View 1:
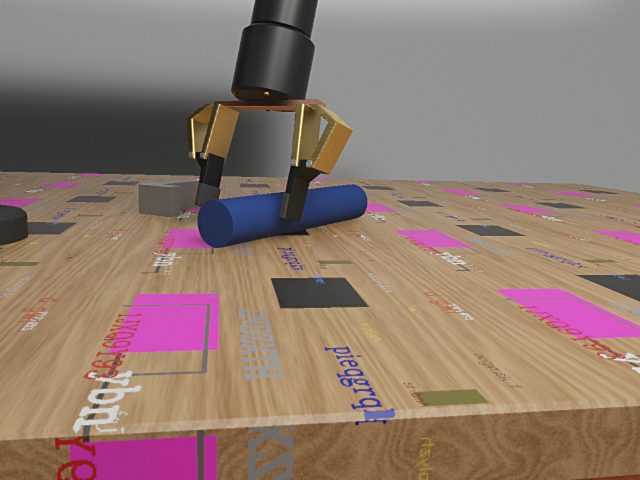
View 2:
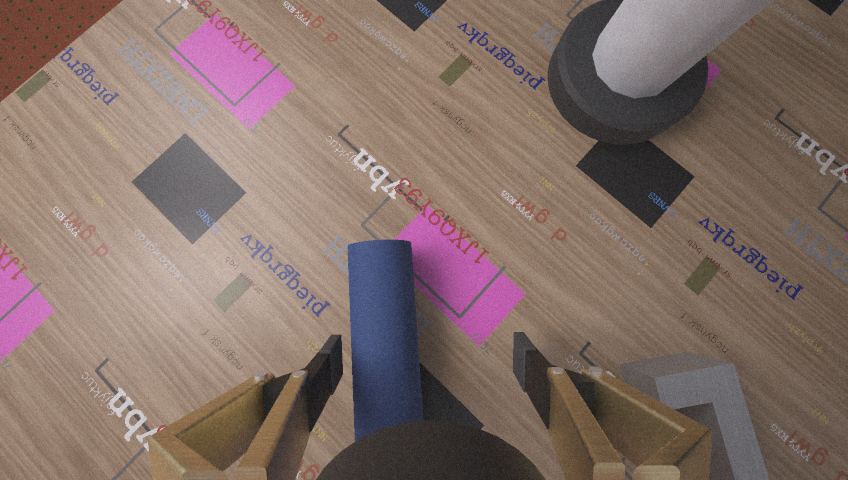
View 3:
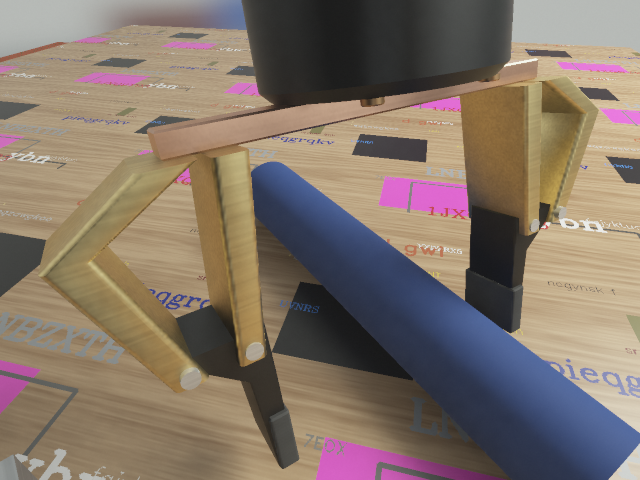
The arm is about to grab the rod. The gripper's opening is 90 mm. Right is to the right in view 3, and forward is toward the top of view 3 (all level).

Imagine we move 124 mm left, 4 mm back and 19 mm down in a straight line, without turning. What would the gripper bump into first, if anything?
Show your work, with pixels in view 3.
Path of the gripper's tip: [398, 369] to [64, 409]
Height above the table: 17 mm to -2 mm
After 6 mm, a finger hits the rod at [493, 334].
Answer: The rod
